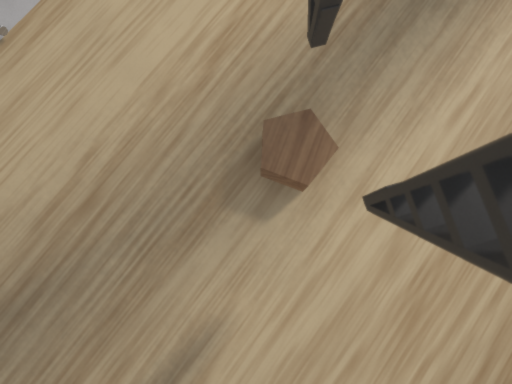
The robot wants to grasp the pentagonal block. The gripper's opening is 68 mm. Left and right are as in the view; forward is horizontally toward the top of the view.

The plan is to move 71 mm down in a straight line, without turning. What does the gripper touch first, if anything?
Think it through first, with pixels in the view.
Path of the gripper's tip: (343, 117) to (311, 162)
Height above the table: 59 mm to -13 mm
After 60 mm, a finger hits the table at (303, 104).
Answer: The table
